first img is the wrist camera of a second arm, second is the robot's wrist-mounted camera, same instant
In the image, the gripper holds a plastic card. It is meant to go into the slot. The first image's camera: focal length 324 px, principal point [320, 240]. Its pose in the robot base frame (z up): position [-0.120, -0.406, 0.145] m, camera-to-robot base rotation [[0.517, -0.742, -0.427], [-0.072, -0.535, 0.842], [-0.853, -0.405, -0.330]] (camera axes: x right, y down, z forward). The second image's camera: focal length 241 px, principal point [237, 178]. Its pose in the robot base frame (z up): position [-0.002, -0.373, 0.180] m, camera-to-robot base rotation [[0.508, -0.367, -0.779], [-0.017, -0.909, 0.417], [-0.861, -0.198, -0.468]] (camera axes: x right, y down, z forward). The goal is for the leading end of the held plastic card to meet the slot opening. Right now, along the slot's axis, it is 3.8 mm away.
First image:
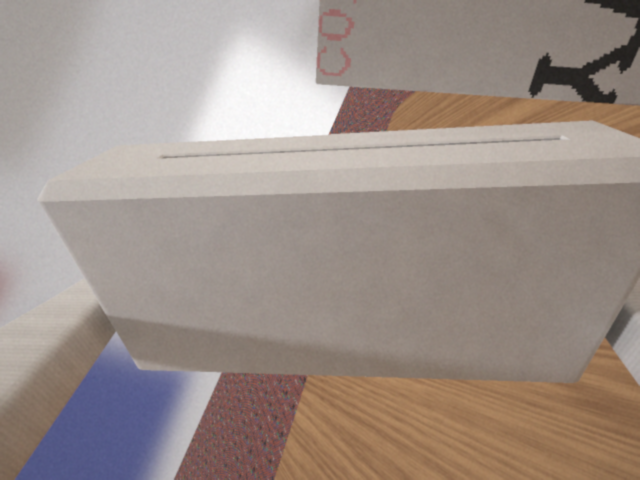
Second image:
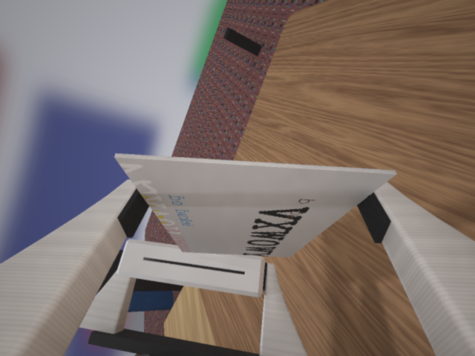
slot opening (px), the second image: [192, 265]
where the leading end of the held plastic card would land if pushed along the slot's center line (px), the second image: [237, 254]
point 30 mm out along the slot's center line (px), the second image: [173, 259]
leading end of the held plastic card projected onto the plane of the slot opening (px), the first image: [497, 123]
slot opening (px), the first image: [348, 147]
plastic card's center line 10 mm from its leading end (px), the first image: [528, 12]

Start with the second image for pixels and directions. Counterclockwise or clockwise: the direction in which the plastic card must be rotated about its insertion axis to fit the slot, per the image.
clockwise

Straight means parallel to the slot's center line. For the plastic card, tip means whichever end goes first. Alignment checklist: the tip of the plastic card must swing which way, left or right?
right

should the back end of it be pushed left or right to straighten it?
left
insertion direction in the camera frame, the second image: [0.09, 0.41, 0.91]
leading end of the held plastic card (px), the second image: [236, 253]

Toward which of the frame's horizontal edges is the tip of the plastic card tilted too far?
Toward the bottom edge

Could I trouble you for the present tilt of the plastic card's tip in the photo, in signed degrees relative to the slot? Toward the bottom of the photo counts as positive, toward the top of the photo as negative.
+4°
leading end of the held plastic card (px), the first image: [503, 96]
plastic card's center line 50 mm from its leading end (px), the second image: [243, 222]

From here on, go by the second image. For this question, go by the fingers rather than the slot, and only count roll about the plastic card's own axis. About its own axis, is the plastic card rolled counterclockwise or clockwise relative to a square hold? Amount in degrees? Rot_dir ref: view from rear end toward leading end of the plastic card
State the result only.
0°

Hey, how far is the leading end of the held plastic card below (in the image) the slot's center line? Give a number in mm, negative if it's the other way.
-5
